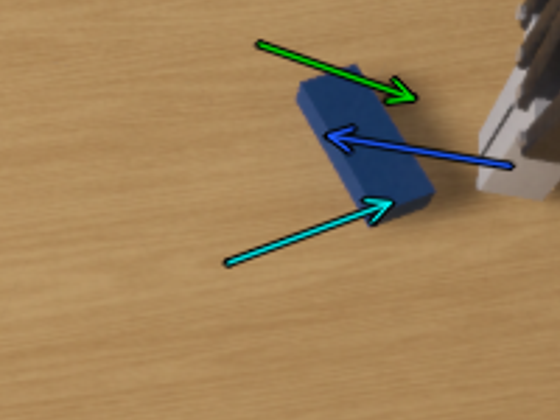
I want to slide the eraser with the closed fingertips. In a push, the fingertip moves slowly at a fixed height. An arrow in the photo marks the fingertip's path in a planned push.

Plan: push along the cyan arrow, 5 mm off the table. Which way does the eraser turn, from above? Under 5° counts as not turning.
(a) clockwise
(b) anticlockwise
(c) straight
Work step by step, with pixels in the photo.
The push goes from (227, 263) to (389, 203).
In the photo, it goes mostly right.
The center of mass is at (362, 143).
The push's line passes below the center of mass.
Pushing right, below the center of mass, turns it counterclockwise.
Answer: b
